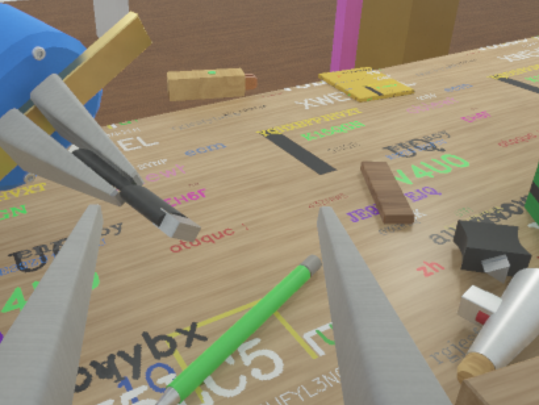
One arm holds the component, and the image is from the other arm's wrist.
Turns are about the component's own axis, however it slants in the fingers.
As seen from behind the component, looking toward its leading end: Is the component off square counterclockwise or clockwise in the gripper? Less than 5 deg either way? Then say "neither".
Clockwise
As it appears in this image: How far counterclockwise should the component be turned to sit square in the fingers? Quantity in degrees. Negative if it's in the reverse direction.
-25
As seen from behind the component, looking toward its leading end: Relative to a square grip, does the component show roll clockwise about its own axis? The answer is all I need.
Yes
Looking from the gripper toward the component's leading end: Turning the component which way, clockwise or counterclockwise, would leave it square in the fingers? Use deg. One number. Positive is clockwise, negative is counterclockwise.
-25
